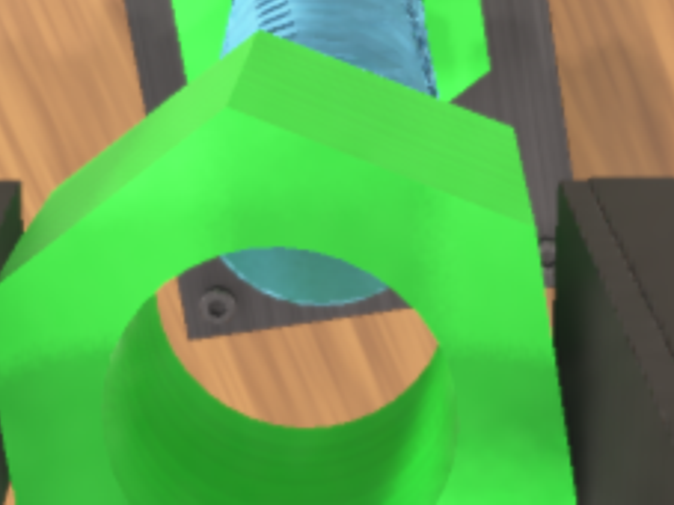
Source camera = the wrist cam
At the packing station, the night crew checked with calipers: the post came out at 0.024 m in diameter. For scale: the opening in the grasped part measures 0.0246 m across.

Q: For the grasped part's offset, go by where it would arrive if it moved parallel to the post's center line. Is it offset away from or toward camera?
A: Away
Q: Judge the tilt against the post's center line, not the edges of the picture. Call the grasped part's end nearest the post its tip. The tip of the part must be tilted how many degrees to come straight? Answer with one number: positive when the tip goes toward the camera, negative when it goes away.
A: +3°
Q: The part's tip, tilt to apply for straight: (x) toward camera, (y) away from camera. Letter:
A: x
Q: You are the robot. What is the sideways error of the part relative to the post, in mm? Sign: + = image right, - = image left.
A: -1.4 mm
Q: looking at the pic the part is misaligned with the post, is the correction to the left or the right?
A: to the right
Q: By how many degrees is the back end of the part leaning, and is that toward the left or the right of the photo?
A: 3°, toward the left.
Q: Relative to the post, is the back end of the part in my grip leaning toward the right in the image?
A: No
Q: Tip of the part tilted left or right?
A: Right
